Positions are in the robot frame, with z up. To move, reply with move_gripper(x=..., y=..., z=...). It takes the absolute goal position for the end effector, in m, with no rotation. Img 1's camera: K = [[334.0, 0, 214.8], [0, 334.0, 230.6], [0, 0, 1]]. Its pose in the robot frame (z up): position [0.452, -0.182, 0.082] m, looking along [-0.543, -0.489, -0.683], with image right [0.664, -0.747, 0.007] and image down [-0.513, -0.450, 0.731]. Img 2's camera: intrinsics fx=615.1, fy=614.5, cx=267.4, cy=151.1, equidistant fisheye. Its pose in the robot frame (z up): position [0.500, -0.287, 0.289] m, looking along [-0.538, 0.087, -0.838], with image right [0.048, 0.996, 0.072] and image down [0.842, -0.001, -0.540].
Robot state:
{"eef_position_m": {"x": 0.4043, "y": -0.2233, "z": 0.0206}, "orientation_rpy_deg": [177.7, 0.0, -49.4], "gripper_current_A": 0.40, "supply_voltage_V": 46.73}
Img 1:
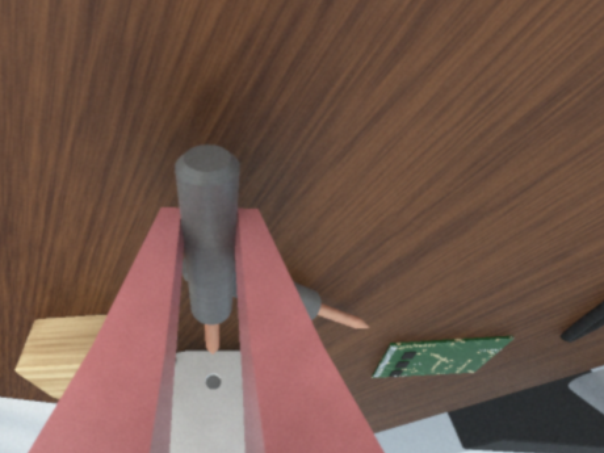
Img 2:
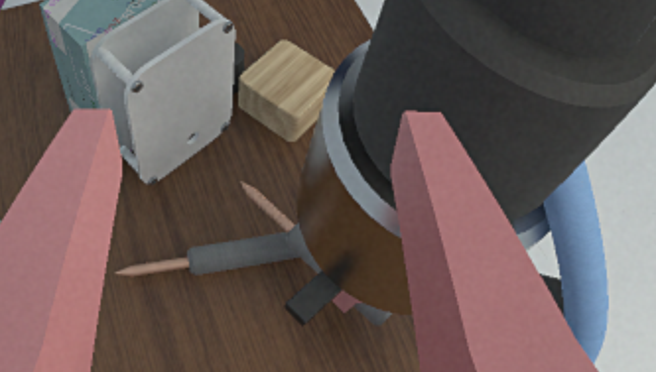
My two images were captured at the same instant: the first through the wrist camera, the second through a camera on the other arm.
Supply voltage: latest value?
46.73 V
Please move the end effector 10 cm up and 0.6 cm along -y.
move_gripper(x=0.4043, y=-0.2293, z=0.1206)
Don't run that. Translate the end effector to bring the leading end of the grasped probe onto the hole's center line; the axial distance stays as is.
move_gripper(x=0.4042, y=-0.2231, z=0.0197)
